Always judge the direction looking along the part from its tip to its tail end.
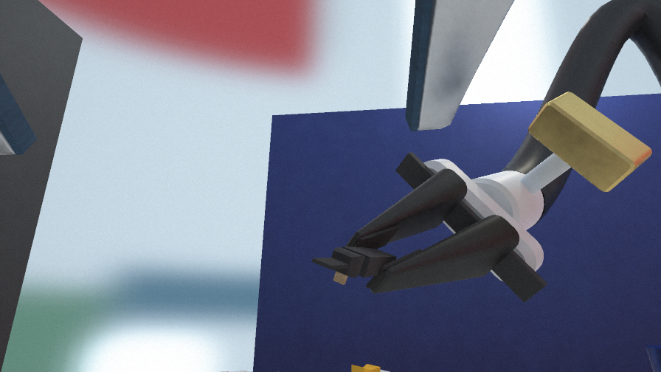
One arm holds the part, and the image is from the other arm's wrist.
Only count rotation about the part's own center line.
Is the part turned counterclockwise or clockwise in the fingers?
Counterclockwise
